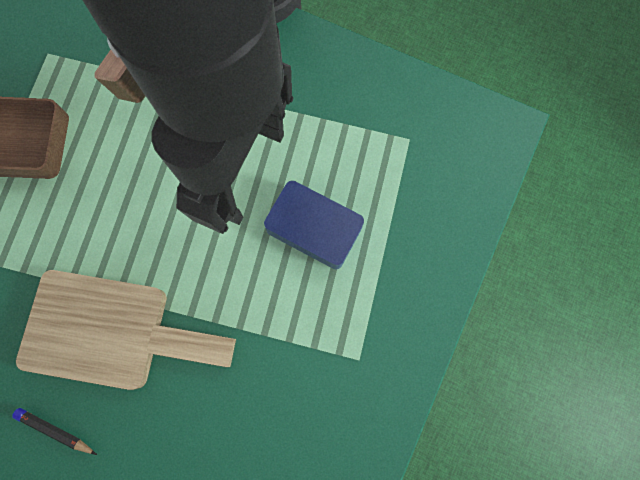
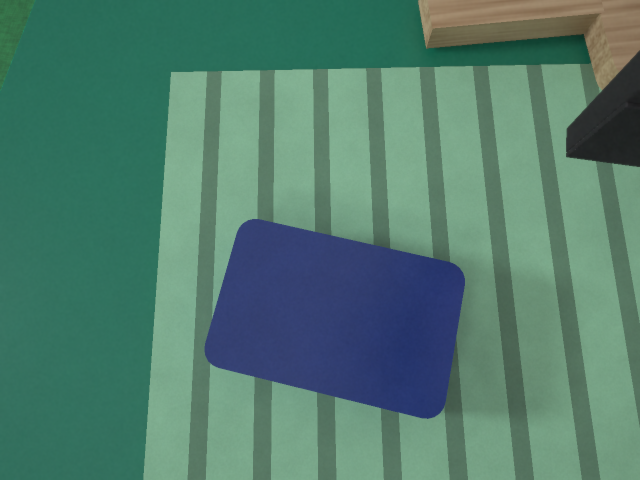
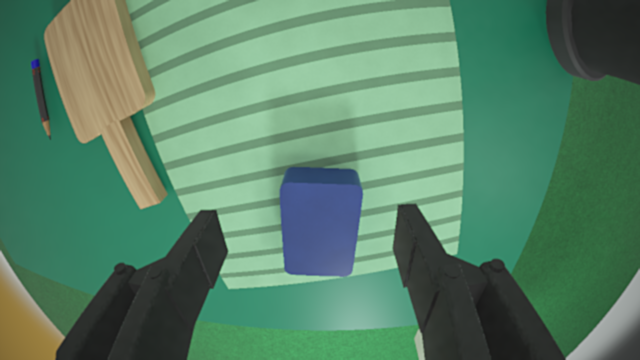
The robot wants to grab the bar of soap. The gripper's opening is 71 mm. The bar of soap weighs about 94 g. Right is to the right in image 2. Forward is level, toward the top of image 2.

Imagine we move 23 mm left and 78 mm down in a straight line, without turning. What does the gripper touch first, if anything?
Nothing
